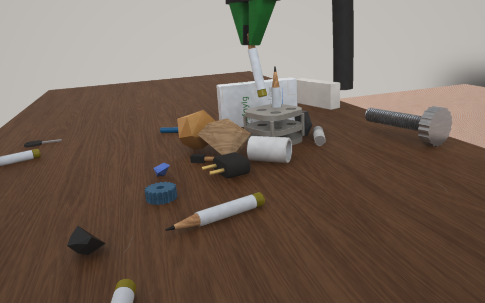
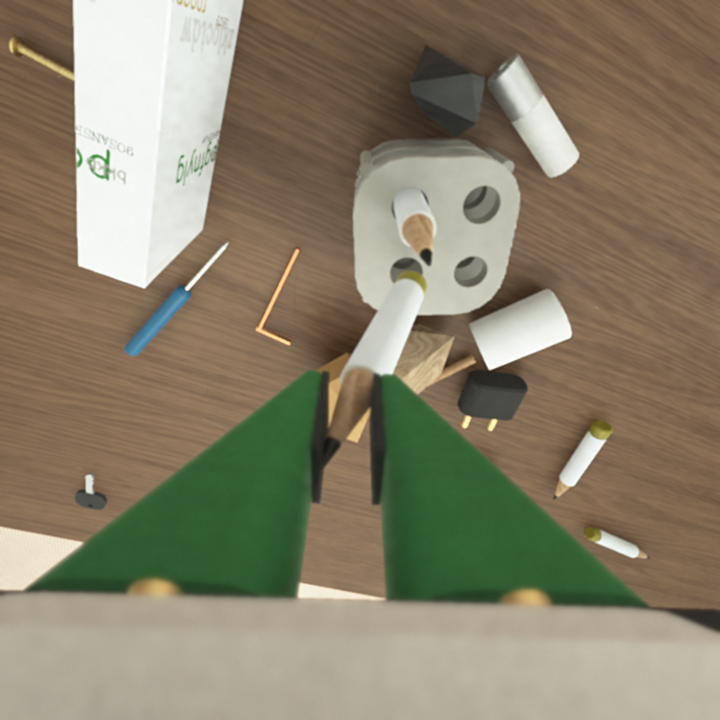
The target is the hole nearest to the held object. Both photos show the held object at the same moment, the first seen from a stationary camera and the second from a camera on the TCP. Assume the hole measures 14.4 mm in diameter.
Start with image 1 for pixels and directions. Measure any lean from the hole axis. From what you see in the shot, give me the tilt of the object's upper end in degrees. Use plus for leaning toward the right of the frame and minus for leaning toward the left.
-10°
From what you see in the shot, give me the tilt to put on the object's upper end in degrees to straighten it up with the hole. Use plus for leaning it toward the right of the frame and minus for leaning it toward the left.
10°
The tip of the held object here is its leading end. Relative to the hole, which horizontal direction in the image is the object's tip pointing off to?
Right
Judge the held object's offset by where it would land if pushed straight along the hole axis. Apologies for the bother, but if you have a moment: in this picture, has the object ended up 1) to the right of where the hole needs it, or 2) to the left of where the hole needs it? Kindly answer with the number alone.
1
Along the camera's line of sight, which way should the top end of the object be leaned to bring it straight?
Toward the camera
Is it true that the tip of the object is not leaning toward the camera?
No
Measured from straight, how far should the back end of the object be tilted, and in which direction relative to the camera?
14°, toward the camera
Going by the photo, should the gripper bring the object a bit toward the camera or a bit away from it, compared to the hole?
A bit toward the camera, 2 mm.
